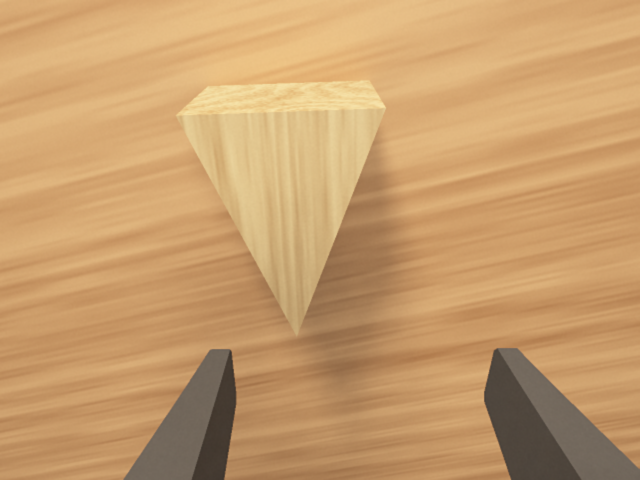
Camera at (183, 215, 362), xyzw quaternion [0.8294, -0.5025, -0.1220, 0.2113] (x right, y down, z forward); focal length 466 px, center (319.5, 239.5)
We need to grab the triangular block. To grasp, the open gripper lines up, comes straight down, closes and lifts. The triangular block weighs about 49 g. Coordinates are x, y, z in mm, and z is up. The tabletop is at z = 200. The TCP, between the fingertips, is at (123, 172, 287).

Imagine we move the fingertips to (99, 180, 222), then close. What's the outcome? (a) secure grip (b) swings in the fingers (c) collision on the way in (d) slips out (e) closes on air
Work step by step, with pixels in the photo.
Open fingertips: (213, 278) and (368, 278)
Their height above the table: 22 mm
Way in: clear.
The fingers overlap it by 19 mm from their tips.
Width at the pads: 14 mm
Once gripped, the pads press on it about 20° from head-on.
Weight: about 49 g
Center of mass: (290, 174), 38 mm horizontally from the middle of where it's gripped
The pads can hold that.
Answer: a

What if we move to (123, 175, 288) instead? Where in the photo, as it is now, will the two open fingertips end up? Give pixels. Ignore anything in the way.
(221, 375) and (481, 373)

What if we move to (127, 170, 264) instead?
(258, 302) and (473, 302)
